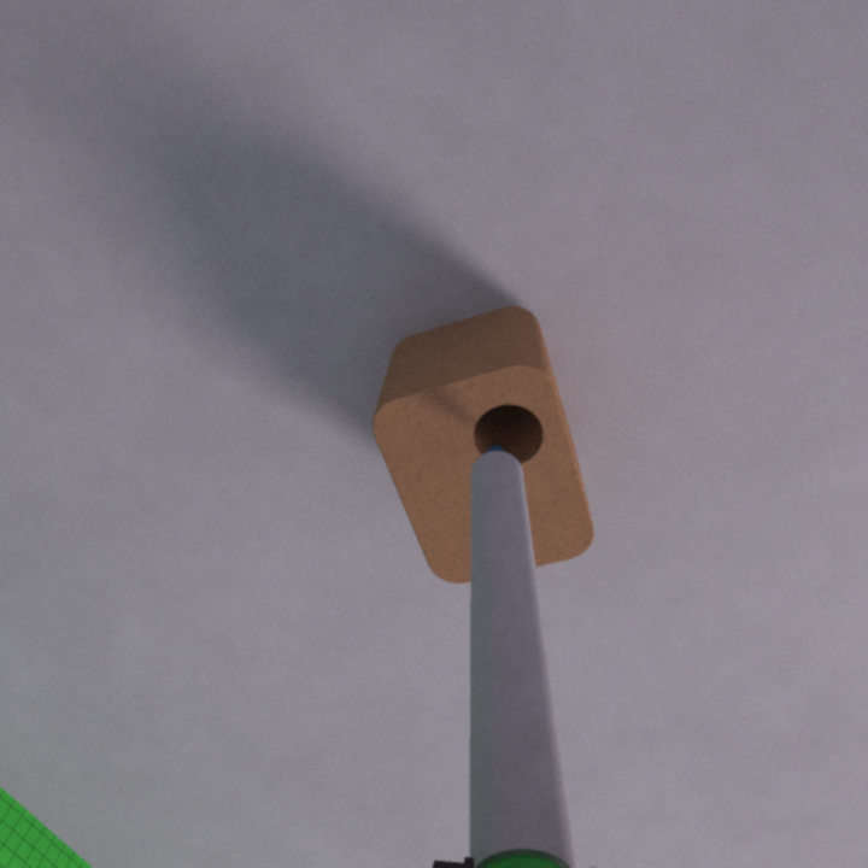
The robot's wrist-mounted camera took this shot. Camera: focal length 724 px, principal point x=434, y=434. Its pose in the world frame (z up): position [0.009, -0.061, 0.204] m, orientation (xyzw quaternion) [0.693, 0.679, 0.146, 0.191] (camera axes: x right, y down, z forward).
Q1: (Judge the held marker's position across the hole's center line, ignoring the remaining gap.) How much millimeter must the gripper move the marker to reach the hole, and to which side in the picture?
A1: 3 mm to the right
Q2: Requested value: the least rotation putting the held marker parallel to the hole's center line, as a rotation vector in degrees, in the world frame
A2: [1, 3, 0]
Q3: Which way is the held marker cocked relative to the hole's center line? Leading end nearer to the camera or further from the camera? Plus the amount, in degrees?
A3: 3 degrees further
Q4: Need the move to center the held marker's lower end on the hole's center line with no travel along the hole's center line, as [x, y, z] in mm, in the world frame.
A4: [-0.9, 3.4, 0.0]
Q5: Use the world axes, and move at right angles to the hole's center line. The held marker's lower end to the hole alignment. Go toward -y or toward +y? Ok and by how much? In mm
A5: 3 mm +y
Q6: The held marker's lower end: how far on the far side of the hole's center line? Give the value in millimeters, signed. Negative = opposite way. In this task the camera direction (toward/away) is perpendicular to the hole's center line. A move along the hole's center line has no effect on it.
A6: 1
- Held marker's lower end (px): x=494, y=444
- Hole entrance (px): x=508, y=436
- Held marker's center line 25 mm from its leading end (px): x=498, y=495
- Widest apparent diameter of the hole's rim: 70 px
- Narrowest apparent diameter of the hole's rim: 61 px
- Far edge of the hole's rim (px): x=509, y=466
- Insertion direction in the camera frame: [0.06, -0.46, 0.88]
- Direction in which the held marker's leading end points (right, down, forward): [0.05, -0.42, 0.91]
